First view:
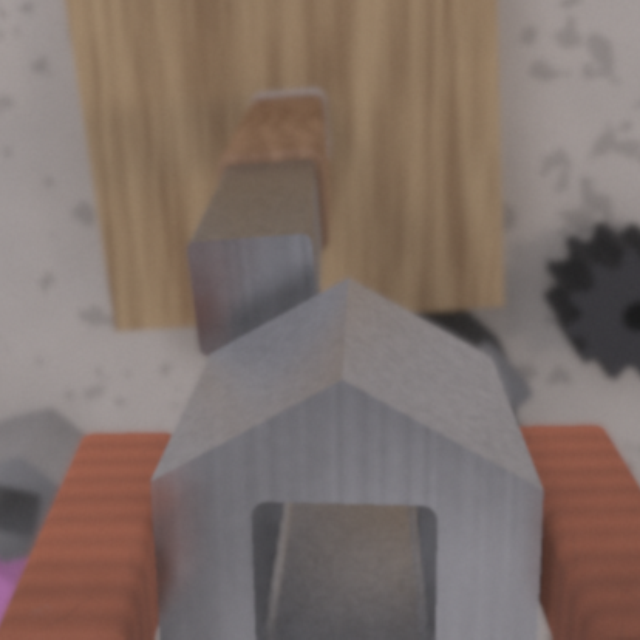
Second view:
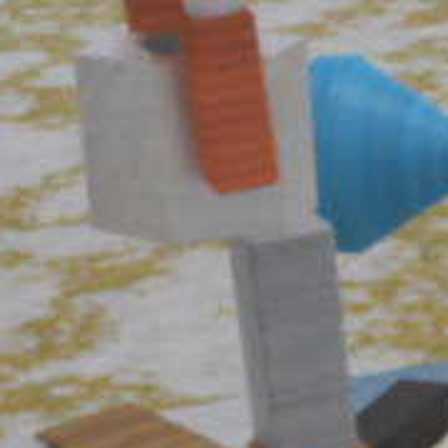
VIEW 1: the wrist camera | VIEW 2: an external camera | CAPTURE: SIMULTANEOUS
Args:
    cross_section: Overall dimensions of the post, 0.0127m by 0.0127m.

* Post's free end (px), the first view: (254, 296)
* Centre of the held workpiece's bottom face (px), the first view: (349, 429)
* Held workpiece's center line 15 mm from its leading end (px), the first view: (346, 515)
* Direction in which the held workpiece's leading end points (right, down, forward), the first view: [0.07, -0.20, 0.98]
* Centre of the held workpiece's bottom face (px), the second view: (206, 218)
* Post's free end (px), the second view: (278, 224)
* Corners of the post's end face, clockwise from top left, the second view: (222, 221), (305, 206), (334, 227), (249, 243)
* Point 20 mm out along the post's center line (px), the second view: (260, 89)
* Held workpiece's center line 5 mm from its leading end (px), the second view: (203, 183)
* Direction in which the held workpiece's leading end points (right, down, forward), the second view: [0.00, 0.94, 0.35]
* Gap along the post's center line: 5.5 mm
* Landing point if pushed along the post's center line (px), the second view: (211, 256)
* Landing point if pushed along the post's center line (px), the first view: (348, 401)
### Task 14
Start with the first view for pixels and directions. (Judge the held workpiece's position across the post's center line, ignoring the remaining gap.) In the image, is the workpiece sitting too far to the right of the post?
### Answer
Yes
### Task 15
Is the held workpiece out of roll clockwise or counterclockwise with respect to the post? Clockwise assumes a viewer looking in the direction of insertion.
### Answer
Clockwise
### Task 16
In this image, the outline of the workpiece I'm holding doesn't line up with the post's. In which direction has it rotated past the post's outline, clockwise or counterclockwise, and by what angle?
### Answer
Clockwise, 4°.
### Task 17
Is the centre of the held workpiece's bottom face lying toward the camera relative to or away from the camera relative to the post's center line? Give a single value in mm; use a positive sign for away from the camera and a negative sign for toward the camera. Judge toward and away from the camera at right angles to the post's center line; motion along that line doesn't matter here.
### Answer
11.3
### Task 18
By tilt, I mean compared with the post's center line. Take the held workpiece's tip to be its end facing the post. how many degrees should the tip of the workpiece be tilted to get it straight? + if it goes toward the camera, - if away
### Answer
+4°
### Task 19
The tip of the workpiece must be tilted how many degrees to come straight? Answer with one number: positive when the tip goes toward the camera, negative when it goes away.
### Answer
+4°
